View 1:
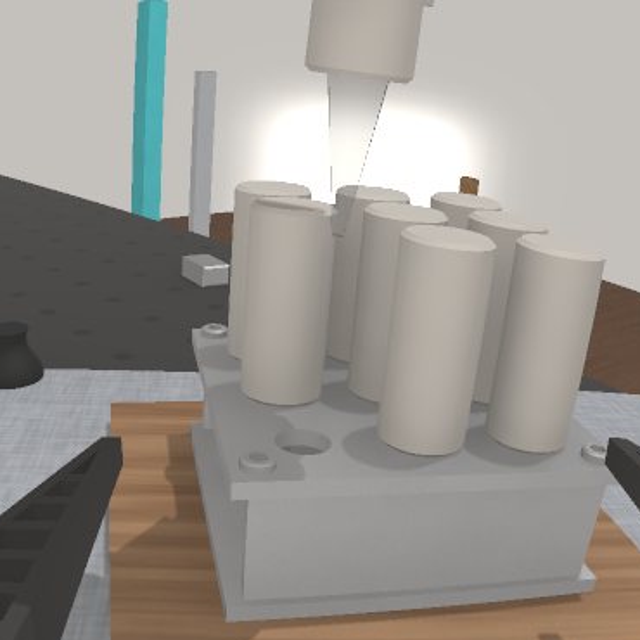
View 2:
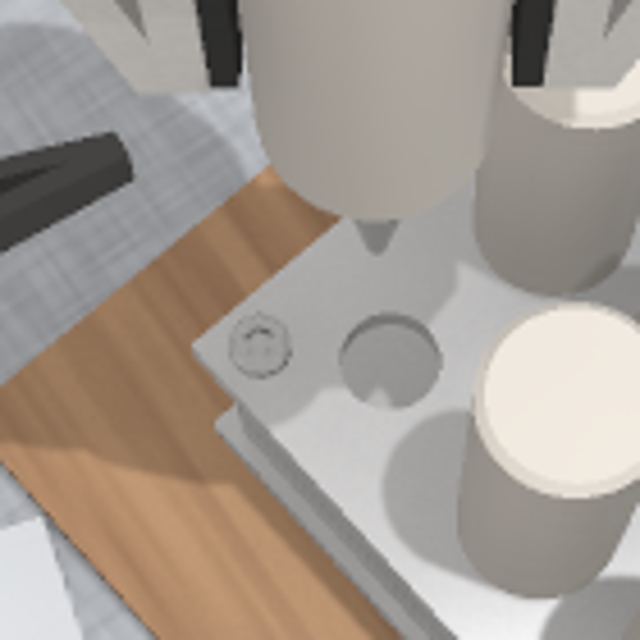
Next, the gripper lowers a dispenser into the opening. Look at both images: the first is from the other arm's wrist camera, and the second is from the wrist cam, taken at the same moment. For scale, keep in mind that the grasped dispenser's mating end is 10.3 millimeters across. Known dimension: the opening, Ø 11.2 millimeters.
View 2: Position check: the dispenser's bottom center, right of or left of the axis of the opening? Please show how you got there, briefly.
Bottom at (376, 243), opening at (390, 361)
Gap along the axis ≈ 41.7 mm
Pushed straight in, it lands at (378, 395)
Its miss has a component of 11.8 px left
Scale that way ≈ 9.07 px/mm
Offset = 11.8 / 9.07 = 1.3 mm
Final answer: Left

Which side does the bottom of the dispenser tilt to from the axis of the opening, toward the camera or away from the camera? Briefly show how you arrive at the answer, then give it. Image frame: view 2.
If it were straight, the dispenser would be seen about 23° from end-on
It's seen about 20° from end-on
Its top leans 23 - 20 = 3° toward the camera, so its bottom points away from the camera
Final answer: Away

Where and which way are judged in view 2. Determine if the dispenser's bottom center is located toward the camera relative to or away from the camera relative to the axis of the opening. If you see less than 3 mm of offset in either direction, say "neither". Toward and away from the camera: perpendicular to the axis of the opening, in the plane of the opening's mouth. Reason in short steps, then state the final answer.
View 2: bottom at (376, 243), opening at (390, 361)
View 1: bottom at (337, 235), opening at (303, 441)
Let g be the gap along the axis, d the offset away from view 2's camera, and s the offset to the right in view 2
s ≈ -1.3 mm
In view 2 it looks 10.3 mm out along the axis: 0.34 g + 0.94 d + 0.01 s = 10.3
In view 1 it looks 36.1 mm out along the axis: 0.9 g + 0.2 d + 0.39 s = 36.1
Solving: g = 41.6 mm, d = -4.1 mm
Final answer: Toward

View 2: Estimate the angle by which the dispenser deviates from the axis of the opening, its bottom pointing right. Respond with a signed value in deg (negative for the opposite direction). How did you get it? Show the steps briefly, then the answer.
Bottom at (376, 243)
30 mm back along its center line: (375, 97)
If it were straight, that would be at (374, 80)
The difference has a component of 1.0 px right
At about 13.63 px/mm, that's 1.0 / 13.63 = 0.1 mm
Its top leans asin(0.1 / 30) = 0° that way
Final answer: 0
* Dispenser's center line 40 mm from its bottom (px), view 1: (367, 6)
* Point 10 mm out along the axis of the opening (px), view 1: (307, 394)
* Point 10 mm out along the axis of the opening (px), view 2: (390, 329)
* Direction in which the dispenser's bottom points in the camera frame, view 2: [0.00, 0.13, 0.99]
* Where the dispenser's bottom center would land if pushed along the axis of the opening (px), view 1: (317, 449)
